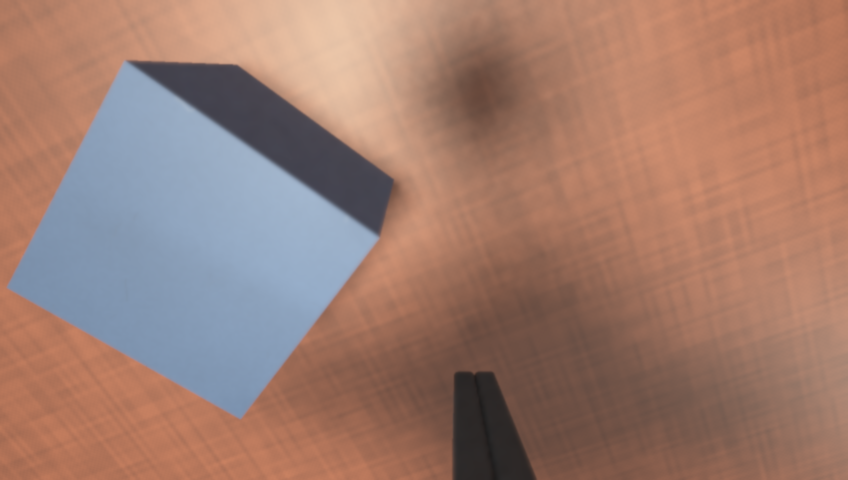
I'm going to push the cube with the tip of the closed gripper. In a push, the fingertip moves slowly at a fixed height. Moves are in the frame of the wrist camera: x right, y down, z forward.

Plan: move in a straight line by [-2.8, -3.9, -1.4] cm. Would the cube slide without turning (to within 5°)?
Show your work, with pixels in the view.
The push goes from [472, 398] to [313, 194].
In the view, it goes mostly up.
The center of mass is at [238, 222]. Projected to the push's height, it's at [223, 235].
The push's line passes right of the center of mass.
Pushing up, right of the center of mass, turns it counterclockwise.
Answer: No

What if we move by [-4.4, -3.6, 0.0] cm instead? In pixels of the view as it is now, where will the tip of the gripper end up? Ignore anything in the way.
[249, 218]
